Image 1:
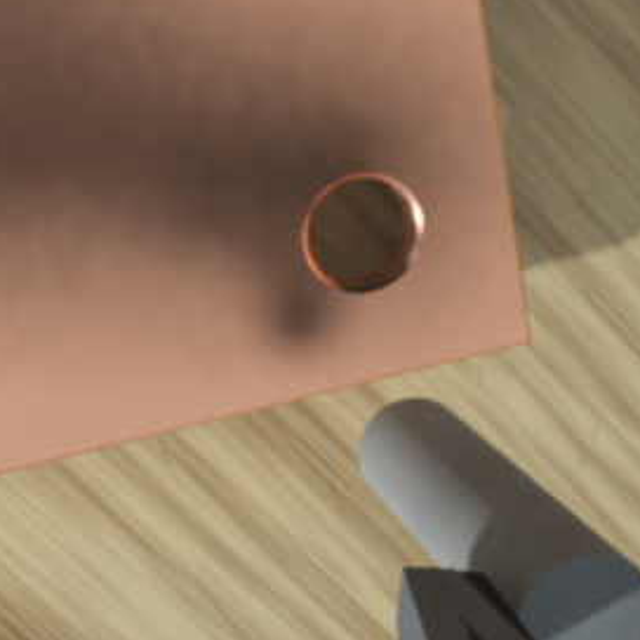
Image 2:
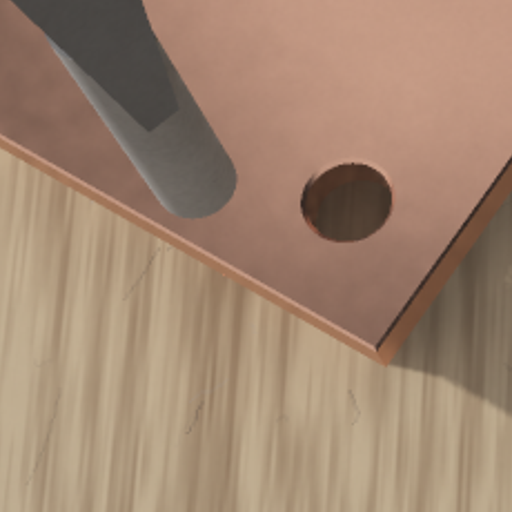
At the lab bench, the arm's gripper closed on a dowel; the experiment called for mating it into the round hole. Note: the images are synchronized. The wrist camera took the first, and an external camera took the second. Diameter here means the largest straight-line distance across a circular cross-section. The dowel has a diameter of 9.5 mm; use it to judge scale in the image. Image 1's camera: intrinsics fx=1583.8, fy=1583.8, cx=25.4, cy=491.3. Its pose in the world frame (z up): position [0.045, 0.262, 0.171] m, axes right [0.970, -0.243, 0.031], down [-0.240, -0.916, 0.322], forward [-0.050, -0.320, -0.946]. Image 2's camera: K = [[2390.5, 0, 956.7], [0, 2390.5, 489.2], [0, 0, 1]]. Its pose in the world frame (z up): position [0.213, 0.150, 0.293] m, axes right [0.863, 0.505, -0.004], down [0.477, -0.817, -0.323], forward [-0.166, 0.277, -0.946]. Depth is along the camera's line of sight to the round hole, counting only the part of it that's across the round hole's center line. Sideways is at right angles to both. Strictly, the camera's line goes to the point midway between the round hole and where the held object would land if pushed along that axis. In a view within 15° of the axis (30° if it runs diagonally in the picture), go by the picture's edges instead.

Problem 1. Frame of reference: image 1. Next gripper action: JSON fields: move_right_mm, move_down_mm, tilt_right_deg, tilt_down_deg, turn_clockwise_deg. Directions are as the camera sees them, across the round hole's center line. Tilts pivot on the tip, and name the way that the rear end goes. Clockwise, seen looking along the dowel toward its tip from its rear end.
{"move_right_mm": 0.7, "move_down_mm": -14.7, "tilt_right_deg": -2, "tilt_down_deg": 0, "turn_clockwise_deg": 0}
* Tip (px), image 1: (411, 449)
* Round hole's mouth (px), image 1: (362, 233)
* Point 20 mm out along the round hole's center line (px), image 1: (415, 271)
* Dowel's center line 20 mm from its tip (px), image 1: (489, 526)
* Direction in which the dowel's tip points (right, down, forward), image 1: [-0.07, -0.32, 0.95]
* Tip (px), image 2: (195, 181)
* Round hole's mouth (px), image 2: (348, 199)
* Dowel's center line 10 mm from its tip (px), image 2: (171, 143)
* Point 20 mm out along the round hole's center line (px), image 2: (307, 127)
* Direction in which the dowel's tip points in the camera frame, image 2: [-0.03, 0.30, 0.95]
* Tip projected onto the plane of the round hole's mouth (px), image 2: (257, 271)
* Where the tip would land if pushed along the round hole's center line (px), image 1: (346, 376)
